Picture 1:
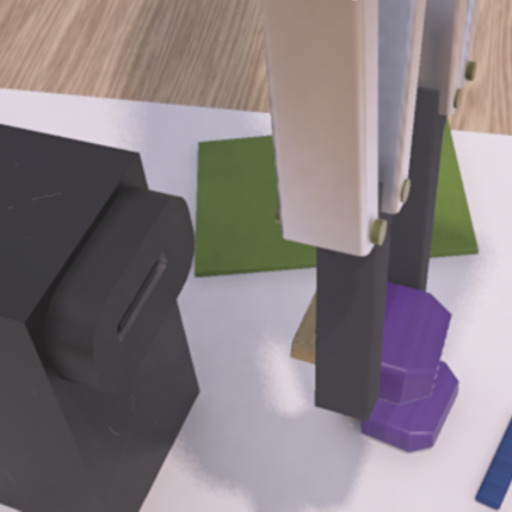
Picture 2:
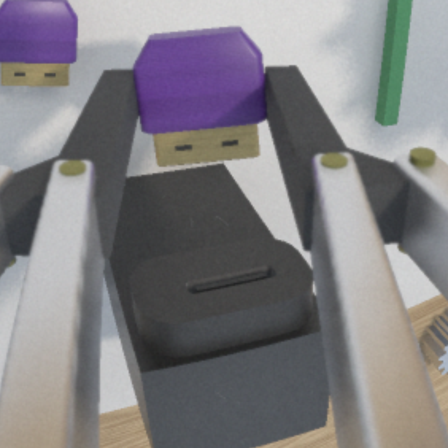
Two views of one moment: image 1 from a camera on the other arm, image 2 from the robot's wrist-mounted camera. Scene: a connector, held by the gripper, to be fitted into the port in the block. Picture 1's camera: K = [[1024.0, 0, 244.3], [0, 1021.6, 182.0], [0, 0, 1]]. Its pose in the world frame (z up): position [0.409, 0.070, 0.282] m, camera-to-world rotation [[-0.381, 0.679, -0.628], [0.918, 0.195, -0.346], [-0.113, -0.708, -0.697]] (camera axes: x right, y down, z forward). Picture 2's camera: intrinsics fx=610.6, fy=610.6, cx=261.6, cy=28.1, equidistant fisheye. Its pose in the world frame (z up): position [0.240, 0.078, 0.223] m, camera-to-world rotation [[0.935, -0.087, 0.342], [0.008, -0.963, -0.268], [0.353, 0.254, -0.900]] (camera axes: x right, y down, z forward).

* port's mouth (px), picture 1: [142, 295]
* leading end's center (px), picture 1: [306, 316]
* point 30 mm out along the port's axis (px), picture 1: [256, 325]
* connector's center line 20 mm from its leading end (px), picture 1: [390, 339]
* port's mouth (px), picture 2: [231, 279]
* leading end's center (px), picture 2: [208, 158]
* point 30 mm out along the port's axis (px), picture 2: [229, 190]
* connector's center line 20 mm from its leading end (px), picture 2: [199, 81]
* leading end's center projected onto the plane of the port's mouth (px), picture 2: [213, 284]
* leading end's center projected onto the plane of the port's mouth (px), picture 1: [152, 277]
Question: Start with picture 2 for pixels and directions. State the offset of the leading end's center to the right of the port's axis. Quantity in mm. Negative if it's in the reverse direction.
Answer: -5.2
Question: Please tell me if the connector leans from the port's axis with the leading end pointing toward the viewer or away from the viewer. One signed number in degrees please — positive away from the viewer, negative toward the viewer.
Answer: -5.0
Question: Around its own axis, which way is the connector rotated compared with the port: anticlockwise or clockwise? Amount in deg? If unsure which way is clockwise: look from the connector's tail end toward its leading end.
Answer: clockwise, 14.7°
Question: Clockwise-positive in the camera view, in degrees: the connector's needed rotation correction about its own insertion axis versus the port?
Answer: -14.7°
